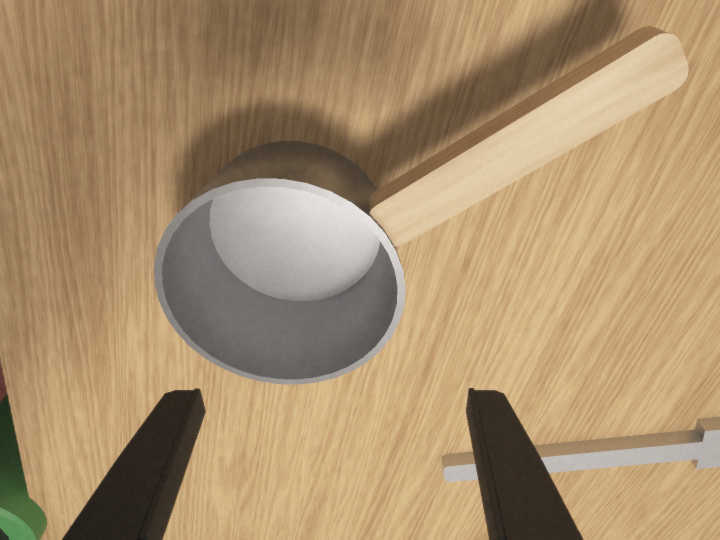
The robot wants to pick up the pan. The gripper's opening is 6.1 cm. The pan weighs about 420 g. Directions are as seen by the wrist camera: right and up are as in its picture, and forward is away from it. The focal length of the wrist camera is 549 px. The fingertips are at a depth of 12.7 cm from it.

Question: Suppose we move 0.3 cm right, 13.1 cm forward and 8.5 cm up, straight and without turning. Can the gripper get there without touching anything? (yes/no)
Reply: no
